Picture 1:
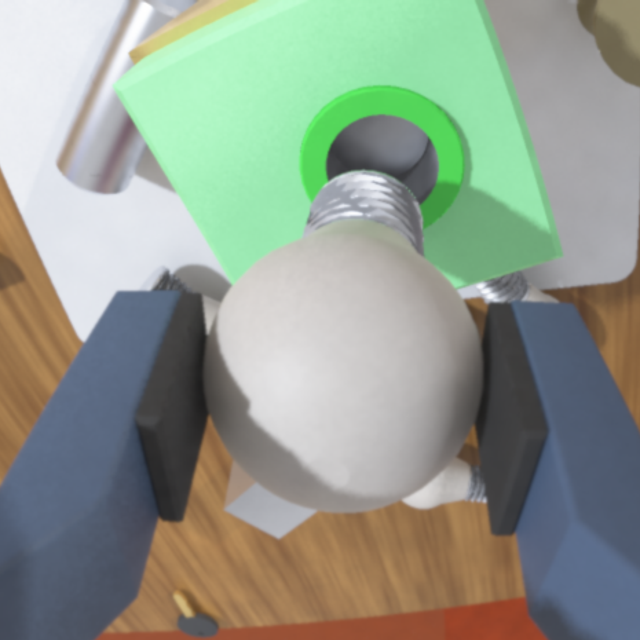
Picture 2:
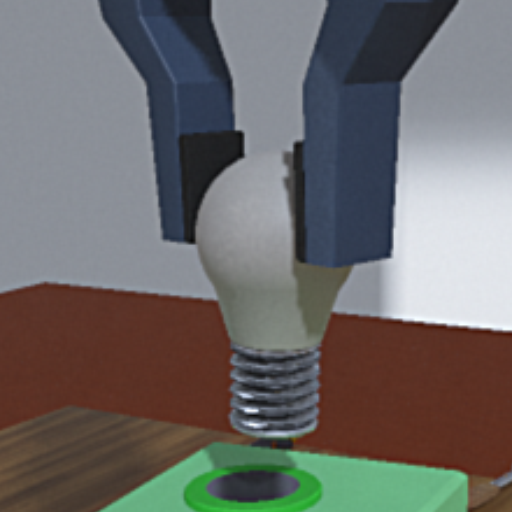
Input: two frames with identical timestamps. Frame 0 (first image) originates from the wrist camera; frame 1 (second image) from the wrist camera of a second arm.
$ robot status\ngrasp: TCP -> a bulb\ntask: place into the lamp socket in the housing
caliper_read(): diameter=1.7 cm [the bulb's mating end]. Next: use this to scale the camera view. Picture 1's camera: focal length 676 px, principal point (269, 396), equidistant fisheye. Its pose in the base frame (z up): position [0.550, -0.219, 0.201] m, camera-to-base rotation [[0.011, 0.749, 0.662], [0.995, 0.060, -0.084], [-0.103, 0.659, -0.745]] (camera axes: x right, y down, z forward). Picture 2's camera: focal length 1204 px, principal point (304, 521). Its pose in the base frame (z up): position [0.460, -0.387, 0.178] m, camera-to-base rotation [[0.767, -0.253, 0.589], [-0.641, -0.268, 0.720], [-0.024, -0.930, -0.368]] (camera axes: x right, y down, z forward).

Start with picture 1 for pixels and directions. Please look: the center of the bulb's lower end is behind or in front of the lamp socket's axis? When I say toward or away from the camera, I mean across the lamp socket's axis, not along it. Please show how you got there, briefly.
Picture 1: leading end at (366, 220), lamp socket at (382, 167)
Picture 2: leading end at (274, 424), lamp socket at (253, 485)
Let g be the gap along the axis, d the offset away from picture 1's camera, and s the offset to the right in picture 1
s ≈ -3.1 mm
In picture 1 it looks 7.5 mm out along the axis: 0.38 g + 0.93 d + 0.03 s = 7.5
In picture 2 it looks 11.5 mm out along the axis: 0.94 g + 0.24 d + 0.24 s = 11.5
Solving: g = 12.2 mm, d = 3.2 mm
So: behind
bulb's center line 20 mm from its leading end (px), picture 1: (355, 292)
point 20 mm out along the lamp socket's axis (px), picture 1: (388, 223)
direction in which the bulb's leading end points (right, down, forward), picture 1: [0.18, -0.65, 0.73]
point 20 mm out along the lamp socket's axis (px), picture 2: (248, 385)
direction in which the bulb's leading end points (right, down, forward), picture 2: [-0.03, 0.91, 0.42]
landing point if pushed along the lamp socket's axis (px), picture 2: (276, 484)
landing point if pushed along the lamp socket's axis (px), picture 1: (364, 187)

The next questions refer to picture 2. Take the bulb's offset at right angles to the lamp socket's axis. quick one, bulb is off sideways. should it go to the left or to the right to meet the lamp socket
to the left

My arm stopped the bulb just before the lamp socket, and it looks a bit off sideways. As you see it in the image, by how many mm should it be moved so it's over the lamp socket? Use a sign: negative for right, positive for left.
+4.5 mm
